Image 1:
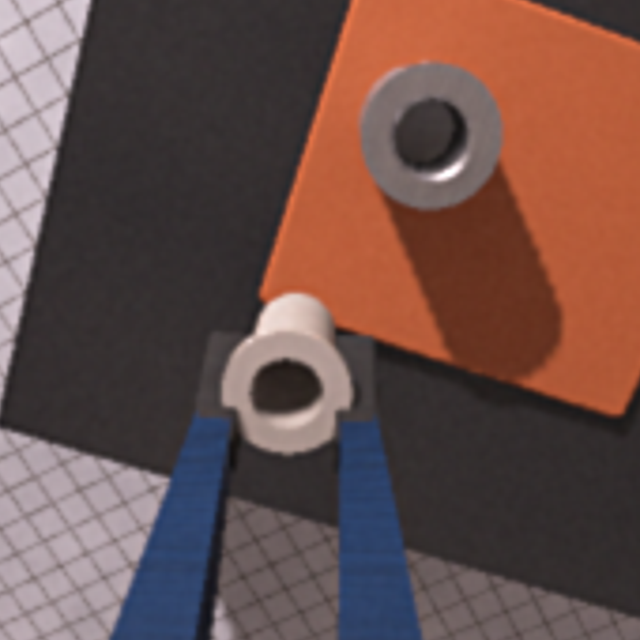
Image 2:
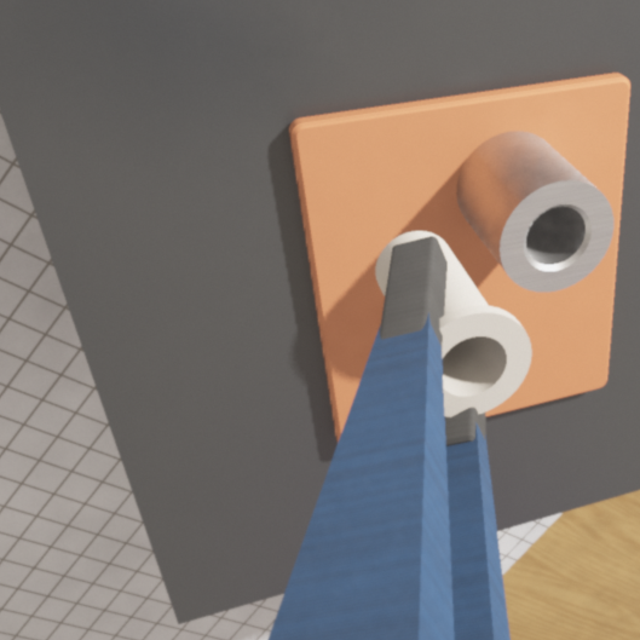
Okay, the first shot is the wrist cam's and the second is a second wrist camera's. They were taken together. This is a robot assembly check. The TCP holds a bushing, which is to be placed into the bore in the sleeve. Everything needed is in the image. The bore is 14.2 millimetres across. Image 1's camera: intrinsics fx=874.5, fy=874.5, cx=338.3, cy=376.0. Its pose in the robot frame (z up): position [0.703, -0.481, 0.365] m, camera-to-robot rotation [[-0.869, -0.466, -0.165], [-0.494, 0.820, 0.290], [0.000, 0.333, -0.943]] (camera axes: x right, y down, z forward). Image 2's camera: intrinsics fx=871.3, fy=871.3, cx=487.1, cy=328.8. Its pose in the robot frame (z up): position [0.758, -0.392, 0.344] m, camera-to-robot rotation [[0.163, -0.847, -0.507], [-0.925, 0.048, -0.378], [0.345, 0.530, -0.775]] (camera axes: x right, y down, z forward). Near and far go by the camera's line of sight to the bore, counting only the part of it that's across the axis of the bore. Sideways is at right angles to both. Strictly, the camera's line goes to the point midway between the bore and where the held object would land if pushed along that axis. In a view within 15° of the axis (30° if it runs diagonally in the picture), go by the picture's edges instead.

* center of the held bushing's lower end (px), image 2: (414, 266)
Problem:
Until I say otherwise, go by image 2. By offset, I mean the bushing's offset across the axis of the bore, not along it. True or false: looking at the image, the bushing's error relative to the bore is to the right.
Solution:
False
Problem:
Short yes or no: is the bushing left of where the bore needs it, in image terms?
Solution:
Yes
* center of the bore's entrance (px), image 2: (557, 238)
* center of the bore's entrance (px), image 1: (431, 137)
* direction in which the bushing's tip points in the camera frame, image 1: [0.00, -0.33, 0.94]
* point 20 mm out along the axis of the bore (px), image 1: (443, 146)
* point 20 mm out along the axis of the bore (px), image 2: (598, 283)
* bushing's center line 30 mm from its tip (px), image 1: (287, 390)
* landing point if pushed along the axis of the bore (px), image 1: (301, 299)
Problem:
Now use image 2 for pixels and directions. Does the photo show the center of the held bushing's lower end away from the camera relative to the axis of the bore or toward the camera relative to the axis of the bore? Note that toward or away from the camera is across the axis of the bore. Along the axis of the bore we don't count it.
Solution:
toward
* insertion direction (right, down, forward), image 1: [0.00, -0.33, 0.94]
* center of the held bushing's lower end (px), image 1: (296, 332)
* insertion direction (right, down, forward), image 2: [-0.34, -0.53, 0.77]
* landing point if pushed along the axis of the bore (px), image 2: (381, 211)
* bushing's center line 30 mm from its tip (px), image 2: (470, 362)
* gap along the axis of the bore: 22.9 mm
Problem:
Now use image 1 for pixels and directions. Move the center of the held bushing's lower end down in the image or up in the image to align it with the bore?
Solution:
up
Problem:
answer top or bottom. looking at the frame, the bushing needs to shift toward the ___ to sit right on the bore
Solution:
top
